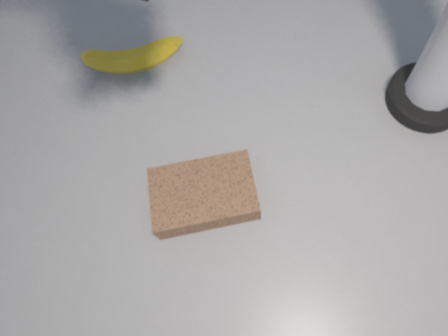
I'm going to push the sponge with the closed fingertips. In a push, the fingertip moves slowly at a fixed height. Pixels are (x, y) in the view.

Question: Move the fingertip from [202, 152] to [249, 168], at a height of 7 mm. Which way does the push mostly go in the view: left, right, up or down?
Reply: right

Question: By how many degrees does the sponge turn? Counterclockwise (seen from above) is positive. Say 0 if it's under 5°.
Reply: -20
